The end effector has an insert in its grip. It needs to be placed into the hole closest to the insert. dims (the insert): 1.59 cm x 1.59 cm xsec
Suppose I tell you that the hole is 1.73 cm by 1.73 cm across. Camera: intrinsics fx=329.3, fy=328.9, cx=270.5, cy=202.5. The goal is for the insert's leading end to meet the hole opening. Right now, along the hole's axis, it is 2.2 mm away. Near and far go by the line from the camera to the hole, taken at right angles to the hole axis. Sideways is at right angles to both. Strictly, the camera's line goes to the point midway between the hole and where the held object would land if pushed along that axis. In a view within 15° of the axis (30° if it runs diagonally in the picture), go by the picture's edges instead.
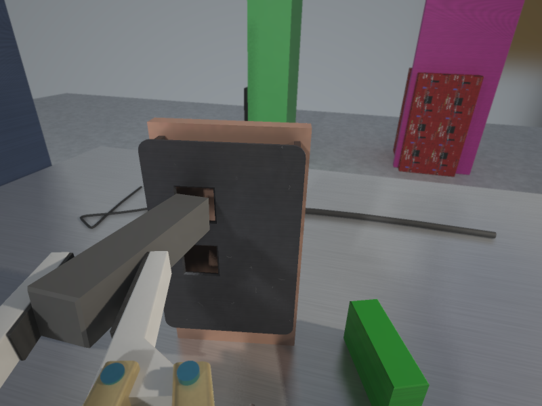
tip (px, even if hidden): (194, 211)
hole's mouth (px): (195, 205)
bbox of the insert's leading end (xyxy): [179, 194, 208, 227]
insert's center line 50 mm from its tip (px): (122, 267)
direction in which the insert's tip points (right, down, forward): [0.25, -0.34, 0.90]
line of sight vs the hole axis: 31°

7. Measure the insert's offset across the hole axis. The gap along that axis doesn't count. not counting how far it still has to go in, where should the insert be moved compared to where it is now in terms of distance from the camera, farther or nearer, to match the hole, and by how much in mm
nearer, 2 mm

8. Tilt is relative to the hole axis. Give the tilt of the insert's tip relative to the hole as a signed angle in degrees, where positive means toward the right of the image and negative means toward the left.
+12°

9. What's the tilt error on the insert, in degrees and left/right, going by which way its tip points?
12° right
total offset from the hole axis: 2 mm
